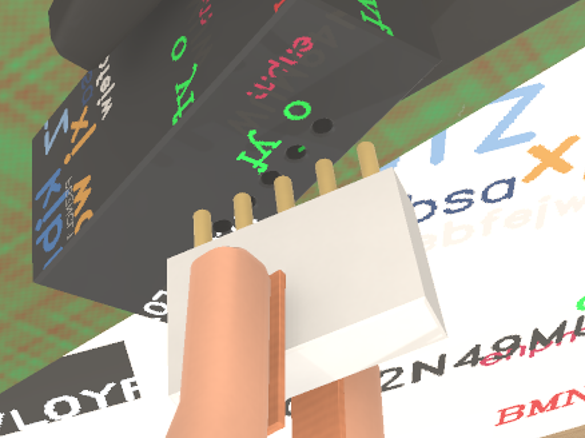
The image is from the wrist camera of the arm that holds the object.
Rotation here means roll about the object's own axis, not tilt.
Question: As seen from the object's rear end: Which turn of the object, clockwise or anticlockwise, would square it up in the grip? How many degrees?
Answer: anticlockwise, 16 degrees
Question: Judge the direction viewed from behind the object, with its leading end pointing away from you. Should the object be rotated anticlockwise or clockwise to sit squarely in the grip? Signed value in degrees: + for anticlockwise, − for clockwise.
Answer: 16
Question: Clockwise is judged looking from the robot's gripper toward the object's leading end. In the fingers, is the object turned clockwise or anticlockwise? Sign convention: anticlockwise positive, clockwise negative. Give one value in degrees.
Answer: -16
